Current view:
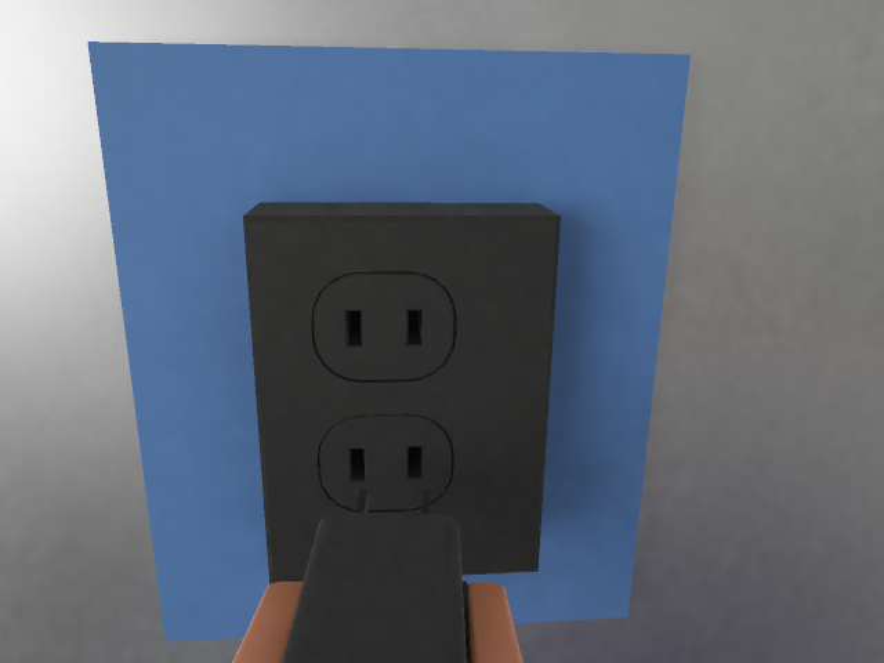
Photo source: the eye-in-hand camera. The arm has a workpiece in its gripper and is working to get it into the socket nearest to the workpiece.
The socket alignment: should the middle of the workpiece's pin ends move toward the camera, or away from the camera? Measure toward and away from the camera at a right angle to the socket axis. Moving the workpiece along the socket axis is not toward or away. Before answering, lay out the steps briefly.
Tip at (395, 501), socket at (386, 464)
Gap along the axis ≈ 13.0 mm
Pushed straight in, it lands at (393, 470)
Its miss has a component of 7.0 px away from the camera
Scale that way ≈ 4.01 px/mm
Offset = 7.0 / 4.01 = 1.7 mm
Answer: toward
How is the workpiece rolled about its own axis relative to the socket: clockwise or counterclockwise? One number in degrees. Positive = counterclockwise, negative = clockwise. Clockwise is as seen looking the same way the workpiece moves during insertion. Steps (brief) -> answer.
Across its tip, its midline runs from (360, 501) to (430, 502)
Matched to the socket, that would run from (360, 501) to (430, 502)
So it's rolled about 0°
Answer: 0
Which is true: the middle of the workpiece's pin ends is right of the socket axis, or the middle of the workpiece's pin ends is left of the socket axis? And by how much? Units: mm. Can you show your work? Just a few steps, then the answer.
Tip at (395, 501), socket at (386, 464)
Gap along the axis ≈ 13.0 mm
Pushed straight in, it lands at (393, 470)
Its miss has a component of 7.2 px right
Scale that way ≈ 4.5 px/mm
Offset = 7.2 / 4.5 = 1.6 mm
Answer: right, 1.6 mm
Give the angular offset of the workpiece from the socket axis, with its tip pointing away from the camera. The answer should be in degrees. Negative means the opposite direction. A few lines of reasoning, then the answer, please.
Tip at (395, 501)
30 mm back along its center line: (385, 603)
If it were straight, that would be at (400, 598)
The difference has a component of 4.4 px away from the camera
At about 5.08 px/mm, that's 4.4 / 5.08 = 0.9 mm
Its rear end leans asin(0.9 / 30) = 2° that way, so its tip points toward the camera
Answer: -2
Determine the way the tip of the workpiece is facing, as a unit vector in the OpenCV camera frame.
[-0.01, -0.33, 0.94]
